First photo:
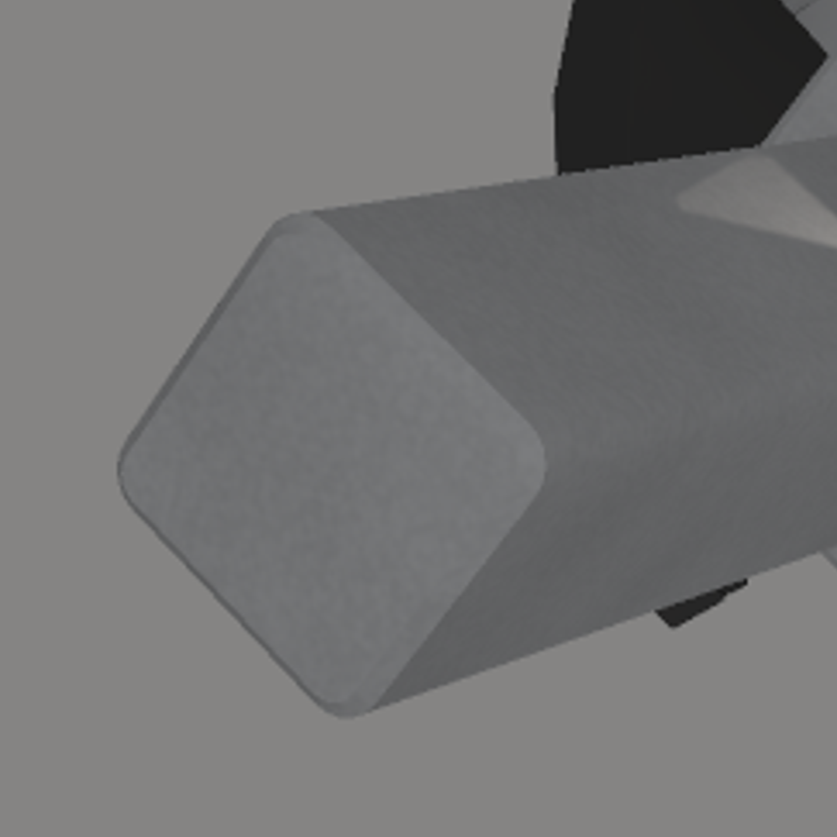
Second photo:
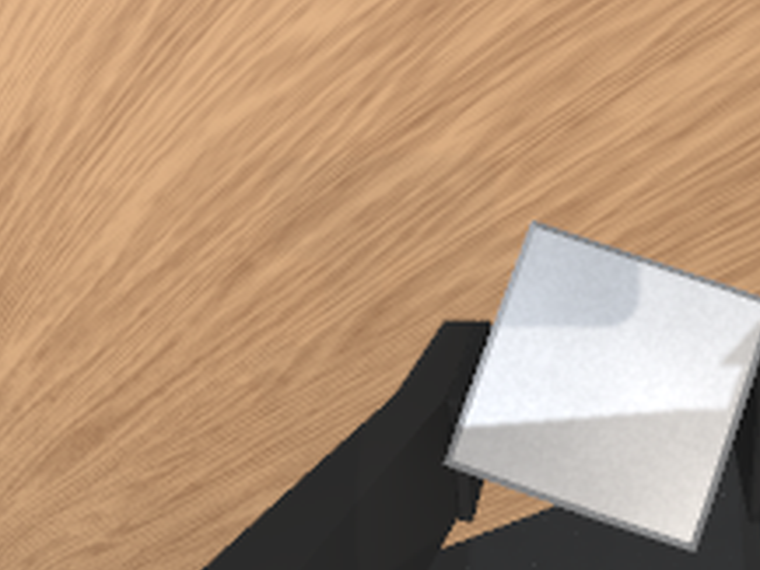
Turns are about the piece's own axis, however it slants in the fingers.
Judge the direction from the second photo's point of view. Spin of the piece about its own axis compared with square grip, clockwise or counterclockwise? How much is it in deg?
clockwise, 19°
